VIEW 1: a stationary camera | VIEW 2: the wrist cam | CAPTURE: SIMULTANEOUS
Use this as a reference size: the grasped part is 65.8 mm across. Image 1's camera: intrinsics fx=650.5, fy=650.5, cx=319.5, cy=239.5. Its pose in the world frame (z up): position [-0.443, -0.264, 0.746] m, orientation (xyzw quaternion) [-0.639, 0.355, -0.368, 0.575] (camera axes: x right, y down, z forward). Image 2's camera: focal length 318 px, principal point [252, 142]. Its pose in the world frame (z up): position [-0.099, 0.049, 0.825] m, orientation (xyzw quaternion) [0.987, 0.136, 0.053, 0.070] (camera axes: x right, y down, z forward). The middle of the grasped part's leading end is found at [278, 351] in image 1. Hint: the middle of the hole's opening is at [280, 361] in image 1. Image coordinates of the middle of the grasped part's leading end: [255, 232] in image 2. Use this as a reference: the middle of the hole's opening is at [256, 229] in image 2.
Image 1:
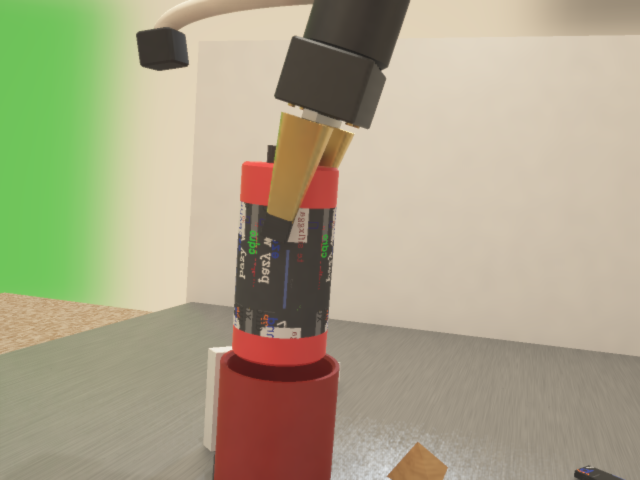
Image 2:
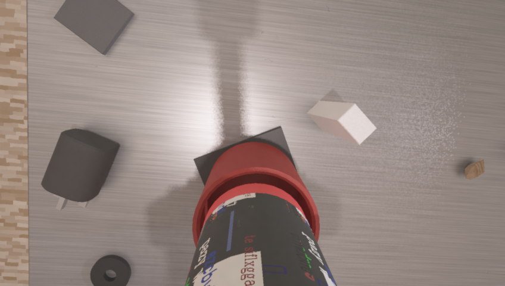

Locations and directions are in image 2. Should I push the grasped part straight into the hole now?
Yes. It's lined up and straight, so push it straight in.
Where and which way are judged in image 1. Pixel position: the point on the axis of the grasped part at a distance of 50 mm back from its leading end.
[283, 282]
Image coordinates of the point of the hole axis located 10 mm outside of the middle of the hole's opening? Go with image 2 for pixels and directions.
[256, 236]
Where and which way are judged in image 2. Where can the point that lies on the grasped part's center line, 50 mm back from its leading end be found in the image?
[258, 279]
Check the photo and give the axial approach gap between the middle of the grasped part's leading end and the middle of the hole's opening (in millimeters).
7 mm
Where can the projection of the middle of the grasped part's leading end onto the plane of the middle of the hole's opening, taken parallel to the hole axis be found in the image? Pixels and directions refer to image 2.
[255, 227]
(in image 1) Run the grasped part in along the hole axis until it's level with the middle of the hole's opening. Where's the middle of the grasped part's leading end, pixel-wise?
[278, 361]
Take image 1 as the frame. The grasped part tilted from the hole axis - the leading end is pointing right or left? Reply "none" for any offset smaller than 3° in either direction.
none
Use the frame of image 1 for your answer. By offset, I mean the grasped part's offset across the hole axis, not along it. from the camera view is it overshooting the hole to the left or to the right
to the left
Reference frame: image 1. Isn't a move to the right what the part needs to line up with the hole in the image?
Yes
